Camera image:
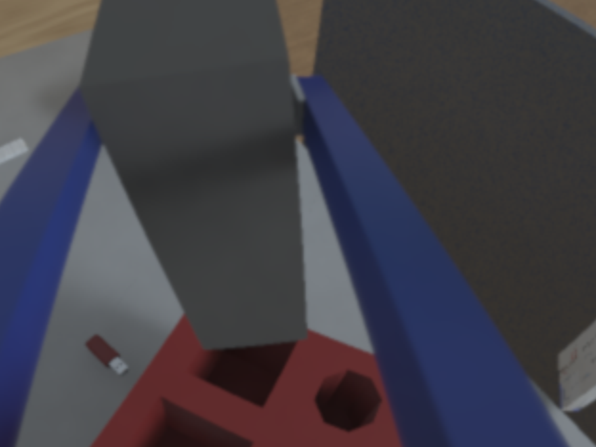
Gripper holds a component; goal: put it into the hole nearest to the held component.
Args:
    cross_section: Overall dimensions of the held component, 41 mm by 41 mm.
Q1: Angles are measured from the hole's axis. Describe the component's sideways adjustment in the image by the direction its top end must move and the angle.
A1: Right, 9°
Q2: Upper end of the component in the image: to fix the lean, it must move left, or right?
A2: right
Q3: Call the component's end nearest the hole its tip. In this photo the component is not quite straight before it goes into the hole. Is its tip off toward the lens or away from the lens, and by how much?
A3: Away from the lens, 4°
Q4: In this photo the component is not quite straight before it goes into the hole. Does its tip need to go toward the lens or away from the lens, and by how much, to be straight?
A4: Toward the lens, 4°
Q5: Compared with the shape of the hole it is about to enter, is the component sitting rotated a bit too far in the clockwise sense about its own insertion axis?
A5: No
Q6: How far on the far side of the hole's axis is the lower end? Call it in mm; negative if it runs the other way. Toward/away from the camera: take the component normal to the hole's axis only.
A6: 2
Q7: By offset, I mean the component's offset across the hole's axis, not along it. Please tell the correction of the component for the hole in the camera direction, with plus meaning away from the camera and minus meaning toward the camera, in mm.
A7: -2 mm
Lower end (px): (252, 299)
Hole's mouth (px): (243, 356)
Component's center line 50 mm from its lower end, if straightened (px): (260, 231)
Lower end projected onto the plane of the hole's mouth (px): (244, 353)
